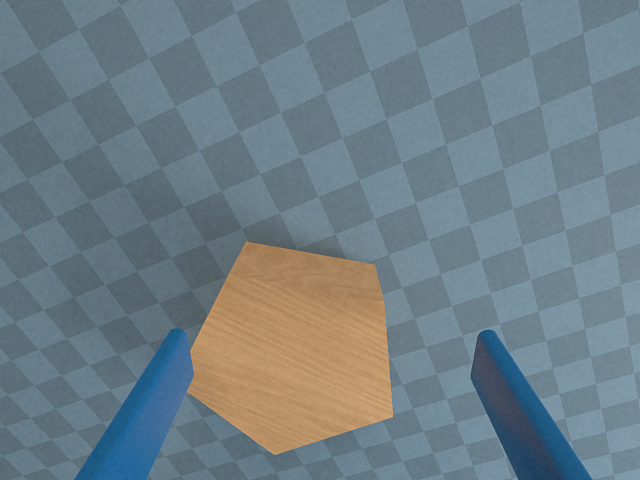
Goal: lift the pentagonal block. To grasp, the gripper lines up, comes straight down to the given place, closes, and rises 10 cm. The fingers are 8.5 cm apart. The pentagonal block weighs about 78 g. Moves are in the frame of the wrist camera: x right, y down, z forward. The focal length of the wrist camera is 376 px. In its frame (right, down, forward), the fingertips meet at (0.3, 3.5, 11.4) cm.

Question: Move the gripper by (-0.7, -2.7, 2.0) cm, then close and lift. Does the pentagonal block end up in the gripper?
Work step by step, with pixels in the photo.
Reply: Open fingertips: (190, 261) and (429, 261)
Their height above the table: 1.6 cm
Way in: clear.
The fingers overlap it by 1.2 cm from their tips.
They meet a corner or a slope.
That's too steep for friction to hold.
Answer: No
